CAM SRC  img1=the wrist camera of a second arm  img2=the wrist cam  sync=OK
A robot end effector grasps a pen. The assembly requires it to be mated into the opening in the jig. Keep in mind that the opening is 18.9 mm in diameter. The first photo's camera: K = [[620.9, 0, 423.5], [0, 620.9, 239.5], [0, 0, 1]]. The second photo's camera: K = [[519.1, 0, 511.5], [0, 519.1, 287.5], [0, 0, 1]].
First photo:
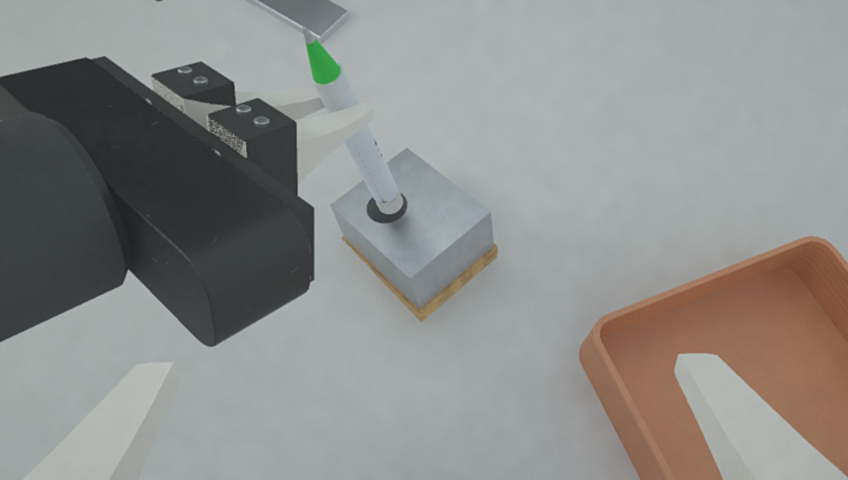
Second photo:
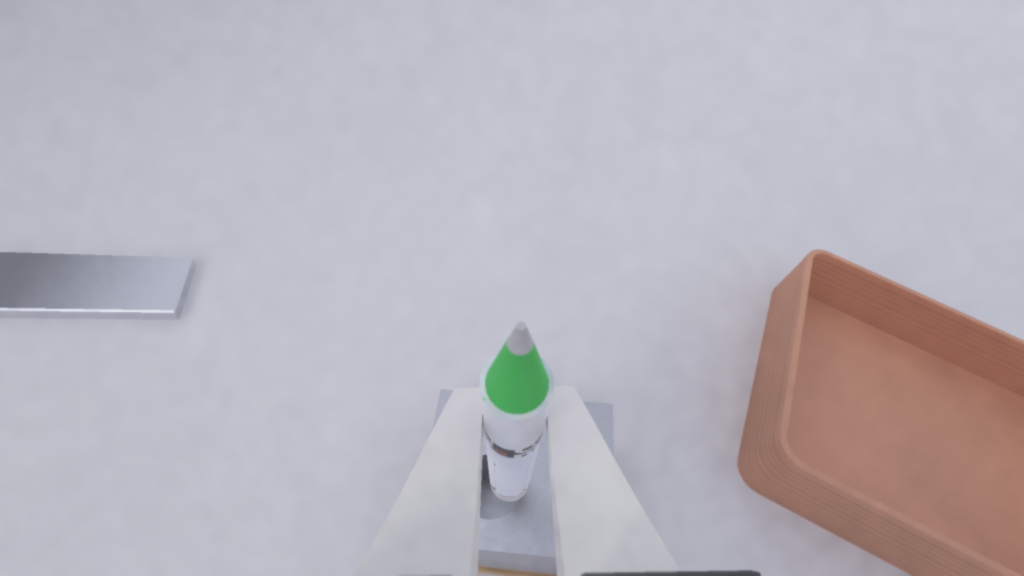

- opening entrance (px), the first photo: (386,206)
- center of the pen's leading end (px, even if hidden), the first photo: (391,204)
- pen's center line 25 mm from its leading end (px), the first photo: (375,172)
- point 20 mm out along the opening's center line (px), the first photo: (377,177)
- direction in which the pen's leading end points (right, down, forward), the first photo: [0.21, 0.46, 0.86]
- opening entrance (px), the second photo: (491,485)
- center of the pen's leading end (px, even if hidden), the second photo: (509,481)
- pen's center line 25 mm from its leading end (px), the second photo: (510,463)
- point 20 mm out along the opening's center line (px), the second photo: (487,462)
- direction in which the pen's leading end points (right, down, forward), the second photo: [-0.02, 0.50, 0.87]
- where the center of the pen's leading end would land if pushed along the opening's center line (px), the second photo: (509,488)
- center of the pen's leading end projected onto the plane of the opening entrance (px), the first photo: (394,213)
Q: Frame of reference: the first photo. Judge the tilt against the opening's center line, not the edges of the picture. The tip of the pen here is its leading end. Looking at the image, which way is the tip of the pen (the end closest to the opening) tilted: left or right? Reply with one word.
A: right
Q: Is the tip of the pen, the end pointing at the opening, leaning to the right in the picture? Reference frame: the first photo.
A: Yes
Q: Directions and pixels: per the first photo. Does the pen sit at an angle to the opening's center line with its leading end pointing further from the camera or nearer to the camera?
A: further
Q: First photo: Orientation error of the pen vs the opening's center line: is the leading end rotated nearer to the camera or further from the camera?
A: further
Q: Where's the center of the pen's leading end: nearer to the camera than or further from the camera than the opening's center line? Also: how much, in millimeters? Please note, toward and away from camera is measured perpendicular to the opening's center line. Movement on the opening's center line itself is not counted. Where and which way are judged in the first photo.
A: 5 mm nearer
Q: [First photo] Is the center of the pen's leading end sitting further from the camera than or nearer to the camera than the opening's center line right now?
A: nearer
